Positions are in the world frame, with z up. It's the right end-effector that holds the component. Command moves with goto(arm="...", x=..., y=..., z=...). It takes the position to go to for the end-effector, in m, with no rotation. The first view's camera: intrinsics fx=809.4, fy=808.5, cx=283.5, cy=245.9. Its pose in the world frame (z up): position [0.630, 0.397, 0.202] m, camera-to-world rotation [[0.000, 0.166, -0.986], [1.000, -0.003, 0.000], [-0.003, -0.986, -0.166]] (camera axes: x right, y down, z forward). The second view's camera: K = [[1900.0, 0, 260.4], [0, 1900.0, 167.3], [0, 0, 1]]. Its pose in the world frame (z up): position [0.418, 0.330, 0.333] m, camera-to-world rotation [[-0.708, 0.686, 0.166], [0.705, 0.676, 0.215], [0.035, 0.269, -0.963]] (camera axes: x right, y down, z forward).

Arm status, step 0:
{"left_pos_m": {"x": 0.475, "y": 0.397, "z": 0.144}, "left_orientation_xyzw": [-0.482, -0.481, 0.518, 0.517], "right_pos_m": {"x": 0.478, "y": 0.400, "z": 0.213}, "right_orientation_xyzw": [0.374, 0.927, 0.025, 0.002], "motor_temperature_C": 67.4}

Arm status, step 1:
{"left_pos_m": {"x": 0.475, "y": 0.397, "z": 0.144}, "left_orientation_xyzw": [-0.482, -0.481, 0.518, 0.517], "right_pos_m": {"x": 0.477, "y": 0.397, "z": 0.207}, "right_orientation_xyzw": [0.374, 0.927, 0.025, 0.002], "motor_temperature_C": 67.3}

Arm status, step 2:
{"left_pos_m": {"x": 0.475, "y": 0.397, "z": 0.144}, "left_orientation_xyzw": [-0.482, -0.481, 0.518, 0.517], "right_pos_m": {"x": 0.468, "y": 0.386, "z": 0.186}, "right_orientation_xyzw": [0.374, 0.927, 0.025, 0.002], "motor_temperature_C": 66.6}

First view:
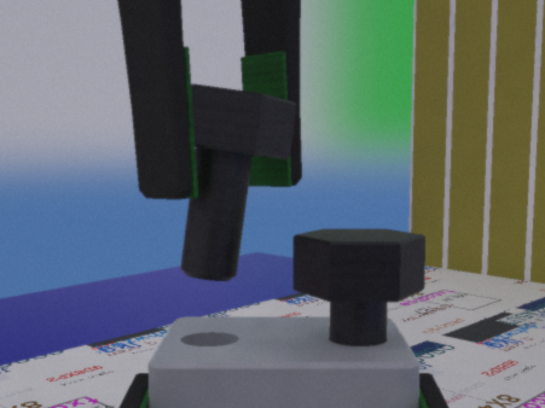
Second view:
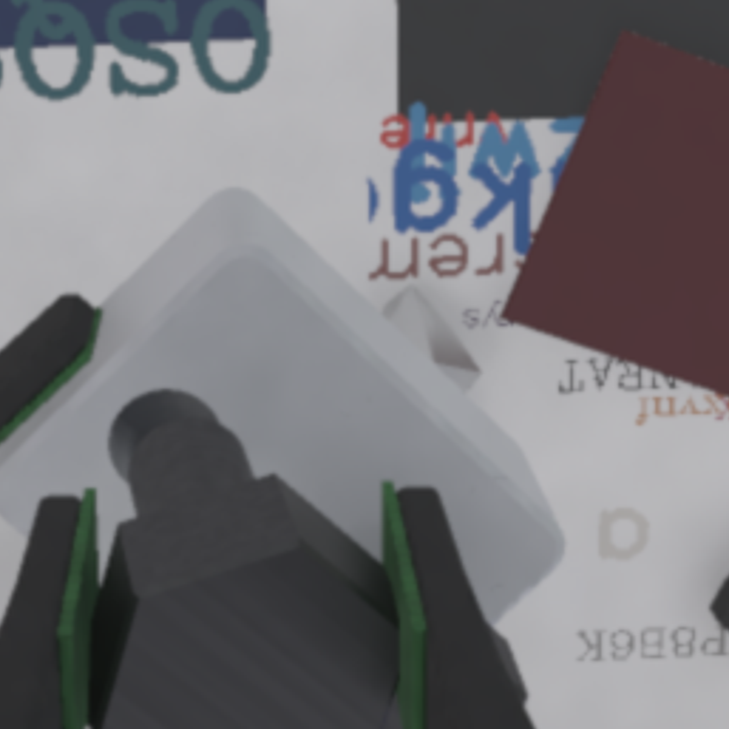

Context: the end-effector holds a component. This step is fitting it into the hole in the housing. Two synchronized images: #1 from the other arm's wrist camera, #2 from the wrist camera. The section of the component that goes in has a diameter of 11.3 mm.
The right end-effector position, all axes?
{"x": 0.468, "y": 0.386, "z": 0.186}
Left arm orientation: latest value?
[-0.482, -0.481, 0.518, 0.517]
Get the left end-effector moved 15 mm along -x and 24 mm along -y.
goto(arm="left", x=0.460, y=0.373, z=0.144)
